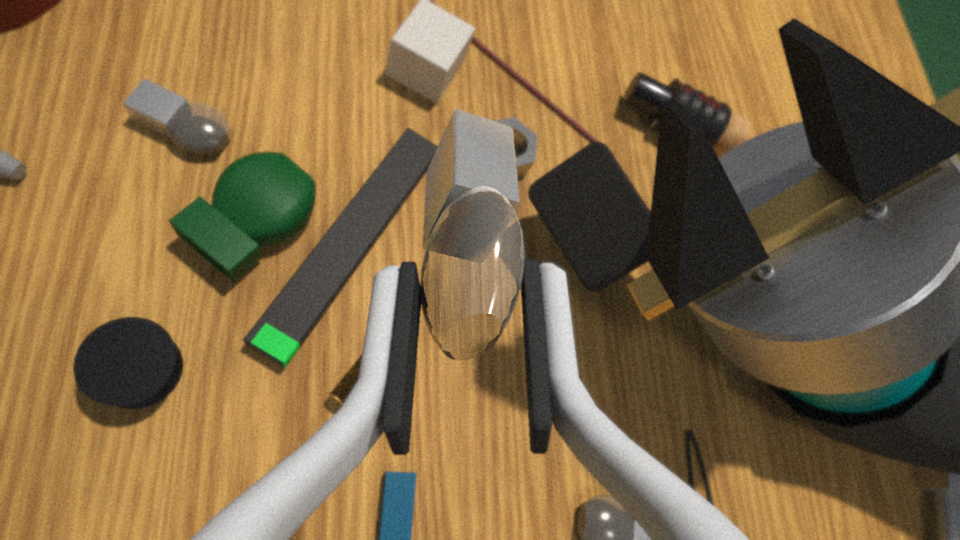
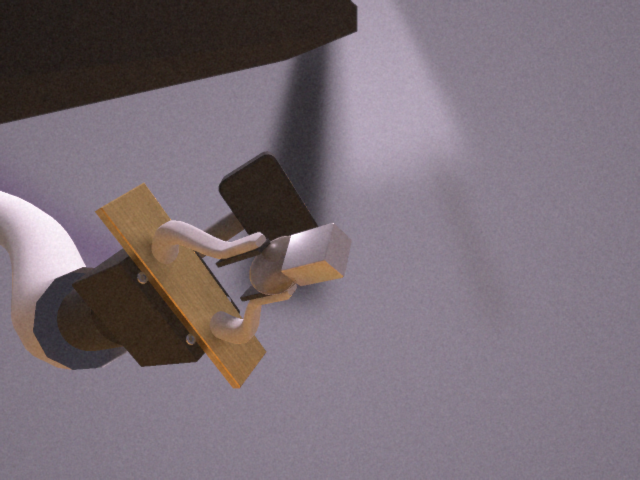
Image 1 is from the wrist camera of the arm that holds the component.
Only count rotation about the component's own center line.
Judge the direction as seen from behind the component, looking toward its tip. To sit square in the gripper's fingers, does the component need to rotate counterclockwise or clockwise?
counterclockwise

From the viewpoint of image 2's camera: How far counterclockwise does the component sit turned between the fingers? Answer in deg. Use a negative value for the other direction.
+24

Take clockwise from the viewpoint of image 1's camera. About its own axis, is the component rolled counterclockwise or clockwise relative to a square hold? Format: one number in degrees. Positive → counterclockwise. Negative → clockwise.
-24
